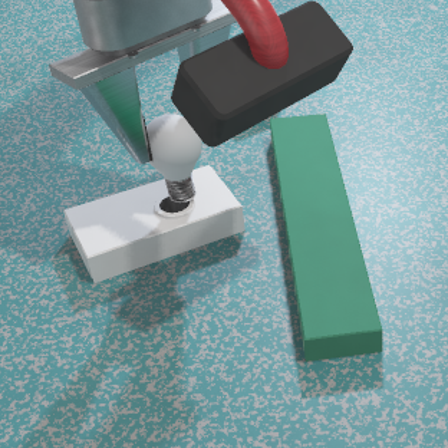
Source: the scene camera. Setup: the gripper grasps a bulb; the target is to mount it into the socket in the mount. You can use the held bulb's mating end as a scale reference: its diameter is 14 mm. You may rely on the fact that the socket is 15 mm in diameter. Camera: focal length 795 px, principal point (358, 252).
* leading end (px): (182, 195)
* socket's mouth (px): (174, 203)
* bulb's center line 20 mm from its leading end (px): (175, 162)
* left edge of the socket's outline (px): (159, 206)
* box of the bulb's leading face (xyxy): [169, 187, 195, 203]
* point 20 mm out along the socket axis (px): (168, 171)
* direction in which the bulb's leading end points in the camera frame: [0.02, 0.75, 0.66]
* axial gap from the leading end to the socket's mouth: 2 mm
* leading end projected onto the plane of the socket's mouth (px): (183, 198)
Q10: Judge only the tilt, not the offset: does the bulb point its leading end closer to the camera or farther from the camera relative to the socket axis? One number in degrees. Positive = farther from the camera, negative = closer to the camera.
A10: 1
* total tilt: 1°
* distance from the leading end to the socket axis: 6 mm
